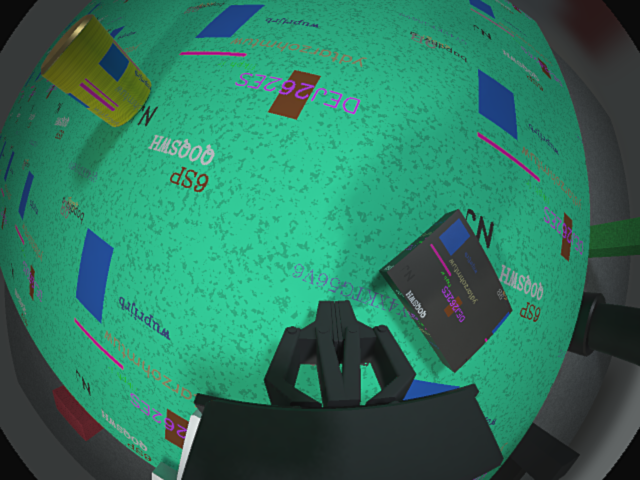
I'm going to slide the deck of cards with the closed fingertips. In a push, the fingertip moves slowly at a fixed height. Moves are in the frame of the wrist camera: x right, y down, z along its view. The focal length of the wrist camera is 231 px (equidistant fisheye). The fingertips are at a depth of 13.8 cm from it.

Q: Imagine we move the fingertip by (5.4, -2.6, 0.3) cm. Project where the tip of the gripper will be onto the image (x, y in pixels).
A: (415, 270)

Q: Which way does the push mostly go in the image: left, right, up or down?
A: right

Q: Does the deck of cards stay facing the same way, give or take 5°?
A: No

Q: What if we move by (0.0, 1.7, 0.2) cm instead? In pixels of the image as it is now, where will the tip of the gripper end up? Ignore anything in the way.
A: (333, 336)

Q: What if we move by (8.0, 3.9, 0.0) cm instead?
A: (440, 355)
